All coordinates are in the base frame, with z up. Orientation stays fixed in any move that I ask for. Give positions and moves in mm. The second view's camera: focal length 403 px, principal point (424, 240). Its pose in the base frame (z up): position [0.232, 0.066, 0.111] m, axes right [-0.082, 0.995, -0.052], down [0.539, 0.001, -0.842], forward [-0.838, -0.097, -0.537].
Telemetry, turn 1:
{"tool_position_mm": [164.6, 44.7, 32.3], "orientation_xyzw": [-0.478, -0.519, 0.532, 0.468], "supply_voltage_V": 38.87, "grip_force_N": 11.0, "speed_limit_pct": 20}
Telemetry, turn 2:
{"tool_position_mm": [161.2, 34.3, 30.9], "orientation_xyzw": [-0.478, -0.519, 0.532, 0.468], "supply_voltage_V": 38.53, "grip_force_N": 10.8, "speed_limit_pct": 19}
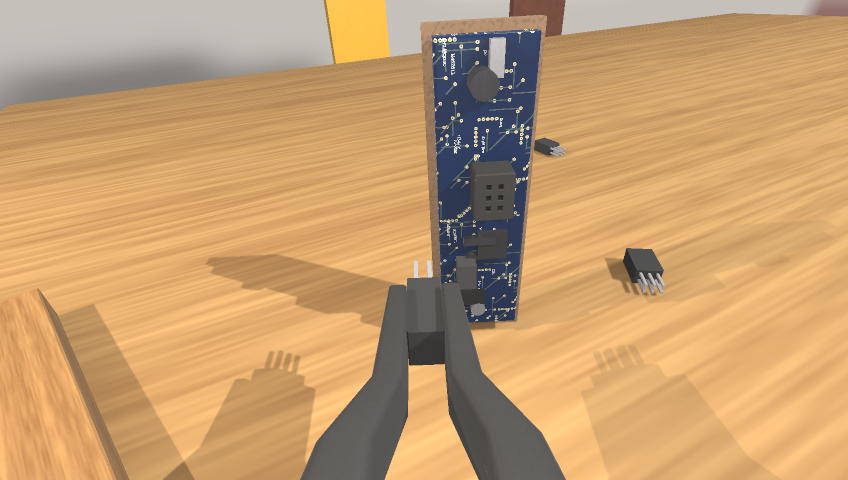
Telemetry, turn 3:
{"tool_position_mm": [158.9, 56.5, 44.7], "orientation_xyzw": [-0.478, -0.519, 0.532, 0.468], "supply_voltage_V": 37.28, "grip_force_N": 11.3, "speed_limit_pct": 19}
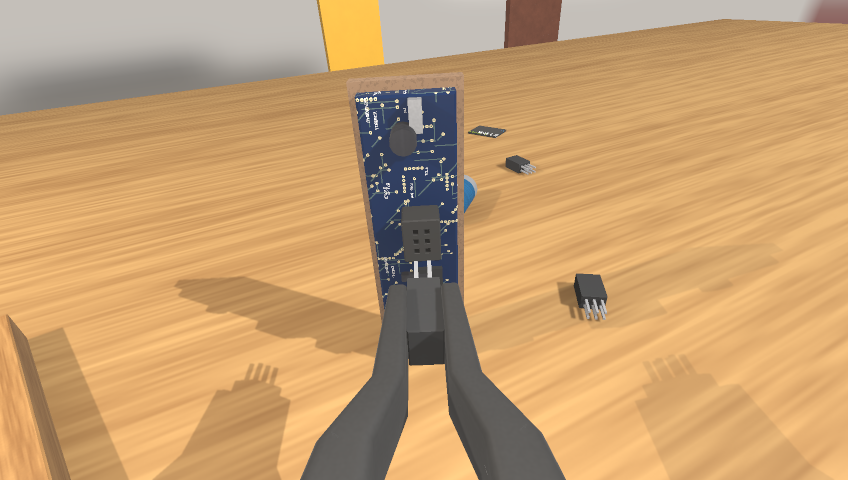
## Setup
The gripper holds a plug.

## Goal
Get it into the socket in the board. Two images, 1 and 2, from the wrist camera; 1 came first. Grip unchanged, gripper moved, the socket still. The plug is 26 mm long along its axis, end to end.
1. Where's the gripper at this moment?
[158.9, 56.5, 44.7]

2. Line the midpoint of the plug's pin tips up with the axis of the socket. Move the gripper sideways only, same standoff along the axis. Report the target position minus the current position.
[0.0, 0.0, -2.4]

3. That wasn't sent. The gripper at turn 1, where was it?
[164.6, 44.7, 32.3]
